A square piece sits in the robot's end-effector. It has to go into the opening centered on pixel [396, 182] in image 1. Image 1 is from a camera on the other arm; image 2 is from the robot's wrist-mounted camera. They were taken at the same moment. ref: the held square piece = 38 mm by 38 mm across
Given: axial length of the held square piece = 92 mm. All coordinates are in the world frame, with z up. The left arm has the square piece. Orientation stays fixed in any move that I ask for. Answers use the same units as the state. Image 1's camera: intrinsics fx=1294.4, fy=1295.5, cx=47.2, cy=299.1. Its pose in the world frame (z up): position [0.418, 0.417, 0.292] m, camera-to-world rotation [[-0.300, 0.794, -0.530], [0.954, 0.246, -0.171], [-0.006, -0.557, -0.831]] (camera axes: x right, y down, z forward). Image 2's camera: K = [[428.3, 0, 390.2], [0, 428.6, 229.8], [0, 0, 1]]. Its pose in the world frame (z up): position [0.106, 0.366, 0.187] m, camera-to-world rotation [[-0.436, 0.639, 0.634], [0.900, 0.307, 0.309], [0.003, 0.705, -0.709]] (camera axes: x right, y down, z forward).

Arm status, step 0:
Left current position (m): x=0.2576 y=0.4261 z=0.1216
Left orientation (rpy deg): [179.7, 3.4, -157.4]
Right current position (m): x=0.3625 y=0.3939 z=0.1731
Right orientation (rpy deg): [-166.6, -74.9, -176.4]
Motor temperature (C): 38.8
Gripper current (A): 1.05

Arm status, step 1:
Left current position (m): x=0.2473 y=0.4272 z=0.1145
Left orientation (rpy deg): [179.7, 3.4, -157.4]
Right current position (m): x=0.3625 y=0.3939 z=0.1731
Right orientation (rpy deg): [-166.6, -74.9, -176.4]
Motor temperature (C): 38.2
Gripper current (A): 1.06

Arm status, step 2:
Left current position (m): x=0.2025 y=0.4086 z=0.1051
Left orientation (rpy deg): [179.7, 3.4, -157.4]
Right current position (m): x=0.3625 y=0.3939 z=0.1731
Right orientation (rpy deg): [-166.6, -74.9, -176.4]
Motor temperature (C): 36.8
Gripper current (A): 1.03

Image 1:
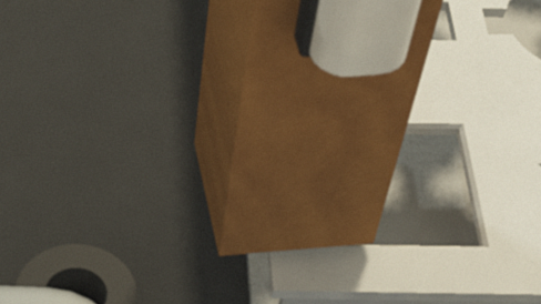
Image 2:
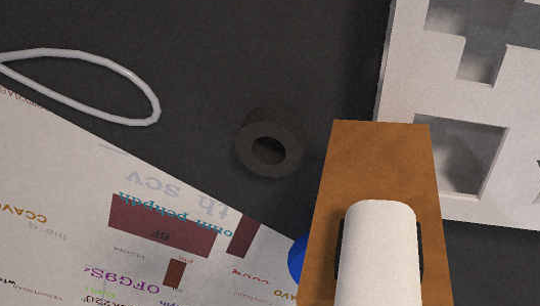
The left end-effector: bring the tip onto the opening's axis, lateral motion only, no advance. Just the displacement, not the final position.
x=-0.0126 y=0.0273 z=0.0000
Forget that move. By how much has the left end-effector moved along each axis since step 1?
x=-0.0448 y=-0.0186 z=-0.0094
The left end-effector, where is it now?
x=0.2025 y=0.4086 z=0.1051
